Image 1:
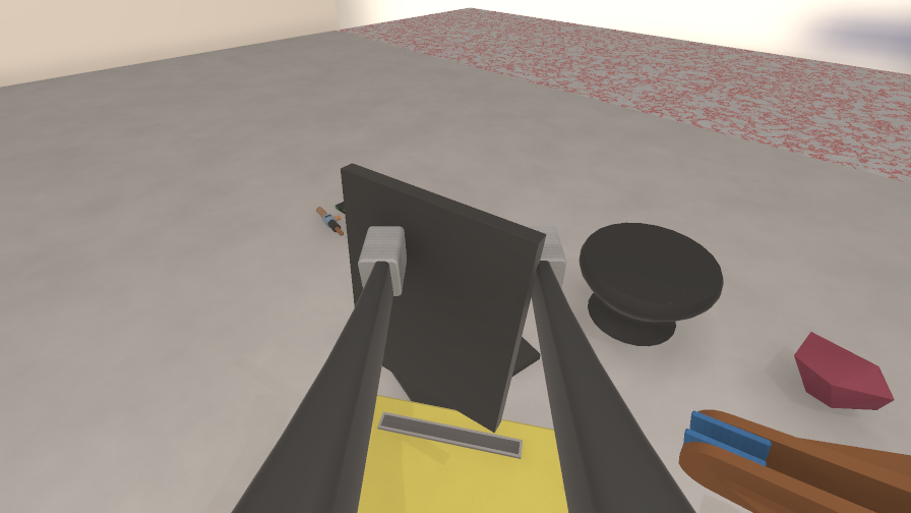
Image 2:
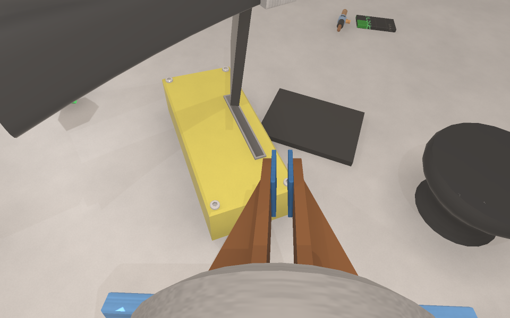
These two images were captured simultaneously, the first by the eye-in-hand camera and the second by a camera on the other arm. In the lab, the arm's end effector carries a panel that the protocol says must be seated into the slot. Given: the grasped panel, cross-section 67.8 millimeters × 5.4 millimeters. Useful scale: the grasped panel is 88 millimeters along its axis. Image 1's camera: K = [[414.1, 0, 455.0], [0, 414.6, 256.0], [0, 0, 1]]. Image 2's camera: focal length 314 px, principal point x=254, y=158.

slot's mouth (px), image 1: x=448, y=433
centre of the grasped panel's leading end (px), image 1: x=425, y=385
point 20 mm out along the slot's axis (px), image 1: x=448, y=411
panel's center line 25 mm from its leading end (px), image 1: x=427, y=344
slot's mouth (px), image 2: x=243, y=123
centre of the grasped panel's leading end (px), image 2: x=234, y=69
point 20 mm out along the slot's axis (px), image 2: x=244, y=103
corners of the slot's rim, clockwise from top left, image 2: x=225, y=96, x=232, y=94, x=264, y=154, x=256, y=156
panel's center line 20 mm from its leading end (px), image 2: x=237, y=43
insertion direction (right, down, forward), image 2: [-0.06, 0.62, 0.78]
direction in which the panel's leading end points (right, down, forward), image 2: [-0.14, 0.58, 0.81]
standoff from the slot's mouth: 4.46 cm
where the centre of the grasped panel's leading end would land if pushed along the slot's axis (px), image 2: x=234, y=117
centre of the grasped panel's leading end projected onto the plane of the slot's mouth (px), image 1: x=430, y=439
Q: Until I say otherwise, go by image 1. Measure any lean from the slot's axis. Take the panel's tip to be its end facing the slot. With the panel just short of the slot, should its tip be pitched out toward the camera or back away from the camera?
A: Back away from the camera
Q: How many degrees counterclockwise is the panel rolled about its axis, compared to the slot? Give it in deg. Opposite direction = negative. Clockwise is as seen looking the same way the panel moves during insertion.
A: -19
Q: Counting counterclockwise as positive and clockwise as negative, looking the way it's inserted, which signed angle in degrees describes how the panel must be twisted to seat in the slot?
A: 19°
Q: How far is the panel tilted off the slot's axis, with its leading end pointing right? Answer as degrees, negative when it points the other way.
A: -5
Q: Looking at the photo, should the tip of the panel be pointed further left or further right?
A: It should be pointed further right.
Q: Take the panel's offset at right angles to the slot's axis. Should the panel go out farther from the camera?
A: Yes
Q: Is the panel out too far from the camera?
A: No
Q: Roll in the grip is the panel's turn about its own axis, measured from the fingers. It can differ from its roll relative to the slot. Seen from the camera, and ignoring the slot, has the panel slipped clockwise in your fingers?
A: Yes
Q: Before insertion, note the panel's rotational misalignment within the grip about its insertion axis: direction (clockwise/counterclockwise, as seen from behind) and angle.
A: Clockwise, 31°
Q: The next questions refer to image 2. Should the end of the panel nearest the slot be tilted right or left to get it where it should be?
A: right
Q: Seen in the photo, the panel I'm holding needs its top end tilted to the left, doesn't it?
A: Yes
